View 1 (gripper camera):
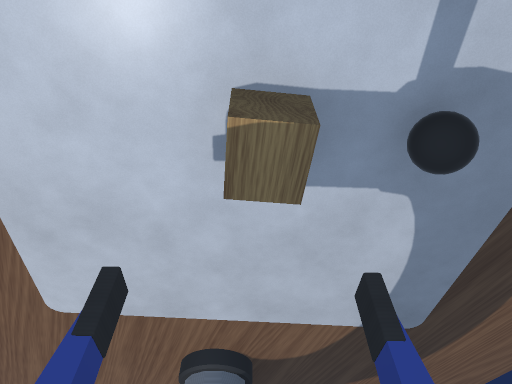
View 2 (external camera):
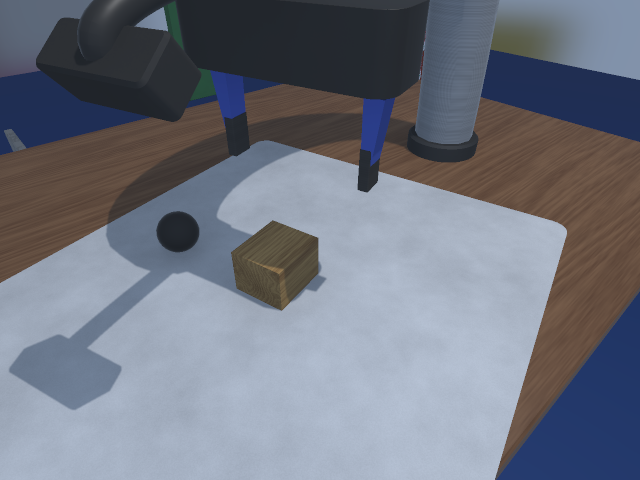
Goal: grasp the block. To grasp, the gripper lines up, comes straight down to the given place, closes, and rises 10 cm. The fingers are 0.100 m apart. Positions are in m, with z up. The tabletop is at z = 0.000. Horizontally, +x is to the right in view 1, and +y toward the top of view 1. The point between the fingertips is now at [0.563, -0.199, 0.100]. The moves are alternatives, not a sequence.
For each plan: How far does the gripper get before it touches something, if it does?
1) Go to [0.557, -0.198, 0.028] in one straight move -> All the way
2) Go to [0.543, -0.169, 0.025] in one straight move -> About 0.070 m
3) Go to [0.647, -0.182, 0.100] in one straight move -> All the way
